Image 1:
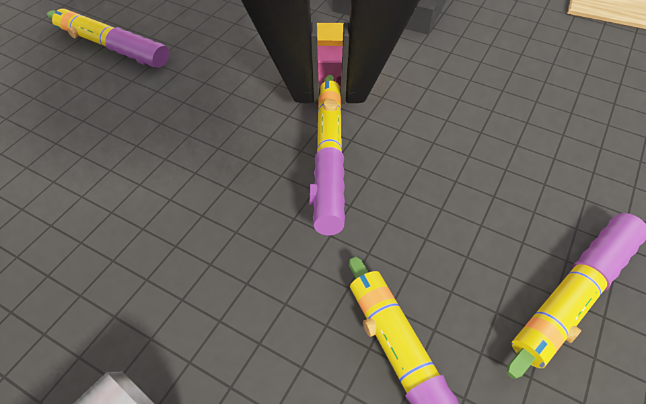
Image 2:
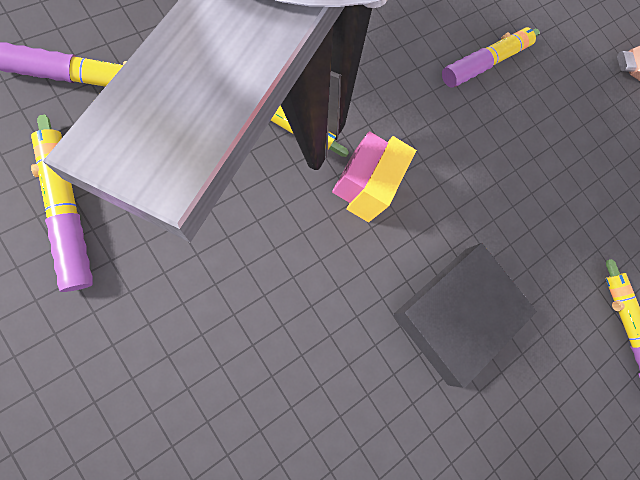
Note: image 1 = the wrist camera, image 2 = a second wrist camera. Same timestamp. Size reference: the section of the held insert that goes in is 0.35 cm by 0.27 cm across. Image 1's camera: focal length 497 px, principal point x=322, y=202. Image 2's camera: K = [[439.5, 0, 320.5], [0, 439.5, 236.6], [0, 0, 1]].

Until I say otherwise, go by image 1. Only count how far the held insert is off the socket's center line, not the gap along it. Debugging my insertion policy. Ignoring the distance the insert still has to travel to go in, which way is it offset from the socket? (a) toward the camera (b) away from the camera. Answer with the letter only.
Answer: a
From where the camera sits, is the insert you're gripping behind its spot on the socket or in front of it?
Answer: In front
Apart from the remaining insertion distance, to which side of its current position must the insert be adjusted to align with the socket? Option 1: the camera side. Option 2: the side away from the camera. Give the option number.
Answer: 2
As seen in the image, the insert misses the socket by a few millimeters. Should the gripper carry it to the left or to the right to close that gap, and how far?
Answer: To the right, 4 mm
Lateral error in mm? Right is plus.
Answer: -4 mm
